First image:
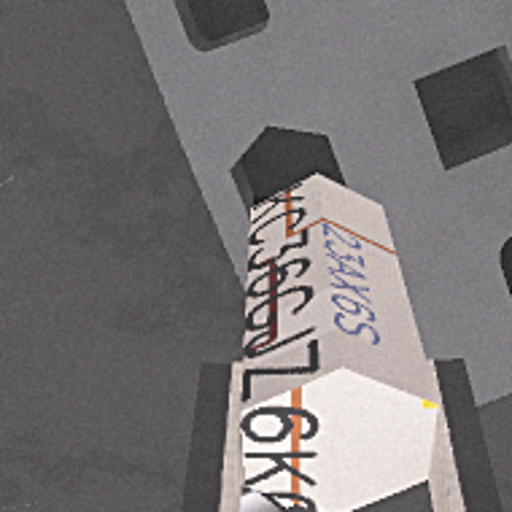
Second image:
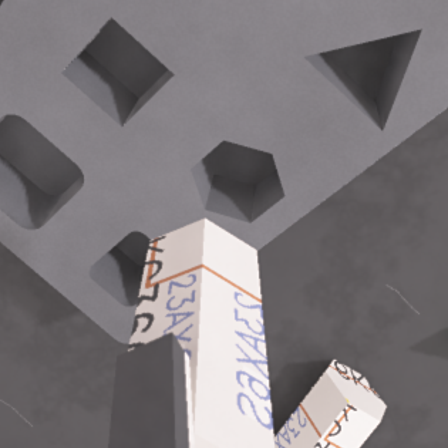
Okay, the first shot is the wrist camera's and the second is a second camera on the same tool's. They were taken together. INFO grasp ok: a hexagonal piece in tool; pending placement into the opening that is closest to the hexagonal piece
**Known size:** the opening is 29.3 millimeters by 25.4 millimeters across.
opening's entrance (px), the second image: x=237, y=182
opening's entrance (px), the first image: x=288, y=179
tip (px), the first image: x=316, y=240
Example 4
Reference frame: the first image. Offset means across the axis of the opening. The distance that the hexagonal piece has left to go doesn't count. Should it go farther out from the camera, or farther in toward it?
Farther out from the camera, 1.8 mm.
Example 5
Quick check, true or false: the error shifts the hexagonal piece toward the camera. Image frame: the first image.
True
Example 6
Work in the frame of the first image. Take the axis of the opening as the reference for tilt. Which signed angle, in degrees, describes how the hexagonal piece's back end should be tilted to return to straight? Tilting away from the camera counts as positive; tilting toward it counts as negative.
-8°
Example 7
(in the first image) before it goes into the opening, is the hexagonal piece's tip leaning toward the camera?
yes
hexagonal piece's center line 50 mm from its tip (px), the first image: x=335, y=415
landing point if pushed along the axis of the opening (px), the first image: x=308, y=171
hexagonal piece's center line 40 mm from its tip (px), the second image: x=193, y=413
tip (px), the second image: x=201, y=271
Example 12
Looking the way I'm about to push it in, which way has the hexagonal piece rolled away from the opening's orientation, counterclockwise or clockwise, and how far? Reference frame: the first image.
Clockwise, 21°.
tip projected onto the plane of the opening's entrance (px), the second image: x=224, y=171
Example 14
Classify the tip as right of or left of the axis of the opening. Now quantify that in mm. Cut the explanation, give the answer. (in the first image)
right, 5.0 mm
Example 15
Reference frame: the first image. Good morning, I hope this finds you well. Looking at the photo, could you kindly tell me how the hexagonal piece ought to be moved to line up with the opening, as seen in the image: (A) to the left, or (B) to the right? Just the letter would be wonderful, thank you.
A
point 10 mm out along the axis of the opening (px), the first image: x=288, y=192
